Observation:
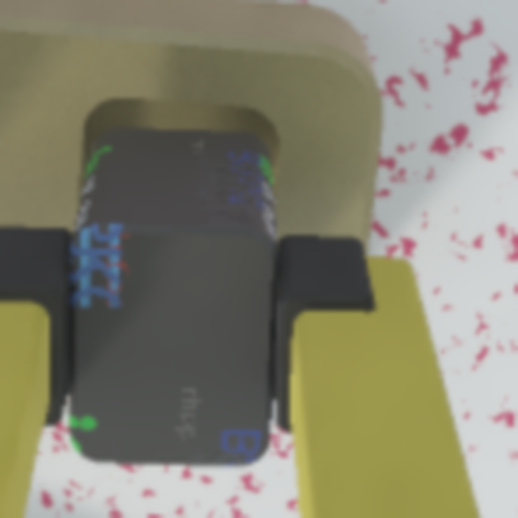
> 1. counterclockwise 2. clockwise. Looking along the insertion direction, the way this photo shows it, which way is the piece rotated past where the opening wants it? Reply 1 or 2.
1
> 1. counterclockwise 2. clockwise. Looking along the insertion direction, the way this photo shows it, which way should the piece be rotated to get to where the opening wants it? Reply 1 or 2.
2
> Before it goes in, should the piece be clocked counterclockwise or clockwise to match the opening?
clockwise
